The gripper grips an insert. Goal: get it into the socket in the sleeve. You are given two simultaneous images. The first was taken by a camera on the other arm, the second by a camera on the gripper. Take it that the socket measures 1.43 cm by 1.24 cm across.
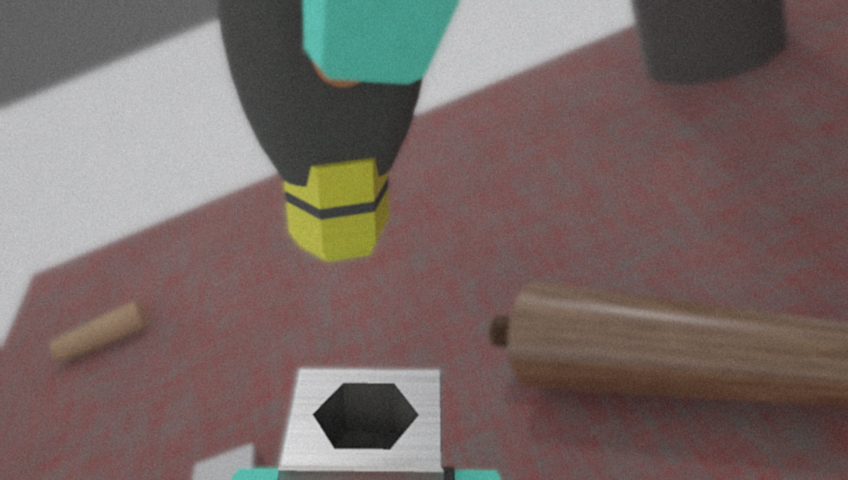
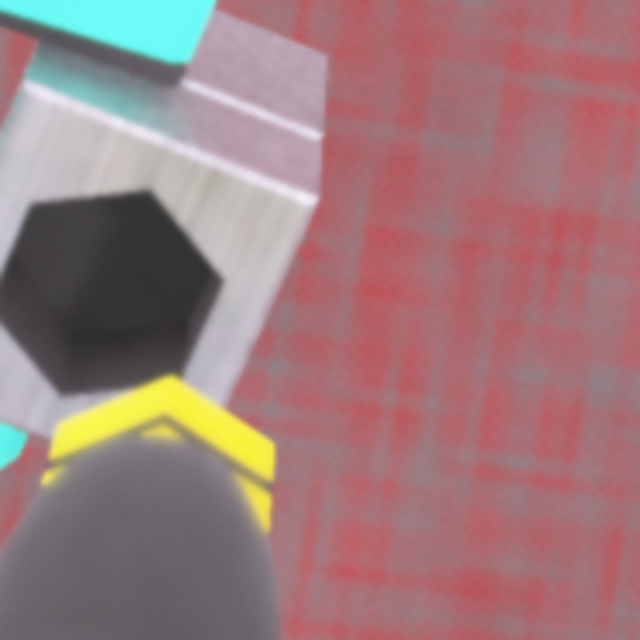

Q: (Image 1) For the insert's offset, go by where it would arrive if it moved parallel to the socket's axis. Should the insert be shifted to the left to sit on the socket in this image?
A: No
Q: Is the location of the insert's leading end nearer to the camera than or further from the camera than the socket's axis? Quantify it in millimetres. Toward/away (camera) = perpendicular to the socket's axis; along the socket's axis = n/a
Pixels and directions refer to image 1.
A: further, 5 mm
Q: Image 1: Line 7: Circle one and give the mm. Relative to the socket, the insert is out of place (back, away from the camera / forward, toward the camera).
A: Back, away from the camera, 5 mm
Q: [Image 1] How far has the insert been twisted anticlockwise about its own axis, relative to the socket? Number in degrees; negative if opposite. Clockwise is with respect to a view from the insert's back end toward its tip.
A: 17
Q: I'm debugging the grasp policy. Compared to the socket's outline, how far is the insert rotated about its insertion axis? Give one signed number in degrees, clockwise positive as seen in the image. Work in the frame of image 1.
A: -17°
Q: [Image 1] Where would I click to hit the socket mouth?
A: (365, 414)
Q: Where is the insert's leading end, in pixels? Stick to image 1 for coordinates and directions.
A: (341, 239)
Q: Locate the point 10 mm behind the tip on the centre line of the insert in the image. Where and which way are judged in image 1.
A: (336, 165)
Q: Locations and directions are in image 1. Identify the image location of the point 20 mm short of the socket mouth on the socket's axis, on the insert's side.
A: (359, 292)
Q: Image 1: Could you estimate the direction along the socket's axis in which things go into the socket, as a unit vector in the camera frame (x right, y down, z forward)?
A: [0.00, 0.84, 0.54]
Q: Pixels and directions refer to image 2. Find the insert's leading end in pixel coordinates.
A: (164, 472)
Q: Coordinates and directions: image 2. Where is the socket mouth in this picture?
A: (105, 294)
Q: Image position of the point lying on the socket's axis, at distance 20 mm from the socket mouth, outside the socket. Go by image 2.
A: (68, 440)
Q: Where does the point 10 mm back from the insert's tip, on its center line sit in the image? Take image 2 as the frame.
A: (148, 567)
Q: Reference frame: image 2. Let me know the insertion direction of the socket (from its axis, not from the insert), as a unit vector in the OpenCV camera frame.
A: [0.02, -0.22, 0.98]
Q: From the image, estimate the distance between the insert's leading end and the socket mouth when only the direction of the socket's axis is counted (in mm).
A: 25 mm
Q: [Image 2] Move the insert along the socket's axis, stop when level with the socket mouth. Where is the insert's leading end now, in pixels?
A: (195, 288)
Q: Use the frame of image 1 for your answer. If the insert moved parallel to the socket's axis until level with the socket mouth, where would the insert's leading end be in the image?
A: (350, 389)
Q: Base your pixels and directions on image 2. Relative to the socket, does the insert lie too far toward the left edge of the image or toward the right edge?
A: It lies too far toward the right edge.
